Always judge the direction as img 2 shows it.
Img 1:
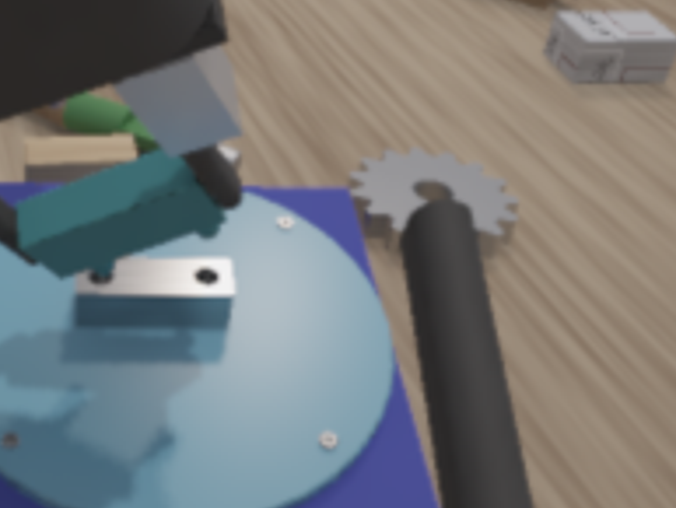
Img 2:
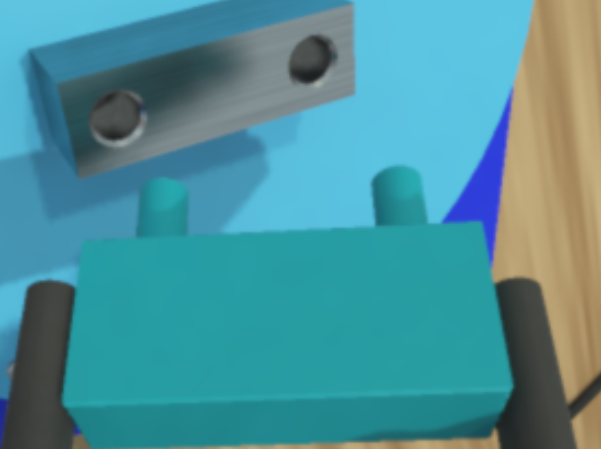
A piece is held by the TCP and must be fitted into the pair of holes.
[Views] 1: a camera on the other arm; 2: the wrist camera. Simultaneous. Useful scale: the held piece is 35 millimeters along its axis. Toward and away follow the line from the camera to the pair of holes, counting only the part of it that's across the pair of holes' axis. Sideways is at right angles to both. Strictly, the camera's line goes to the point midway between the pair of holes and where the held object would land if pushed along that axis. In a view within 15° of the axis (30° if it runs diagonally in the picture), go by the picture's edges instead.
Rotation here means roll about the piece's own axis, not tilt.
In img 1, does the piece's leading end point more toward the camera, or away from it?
Away
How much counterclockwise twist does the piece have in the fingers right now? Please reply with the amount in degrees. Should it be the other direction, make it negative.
4
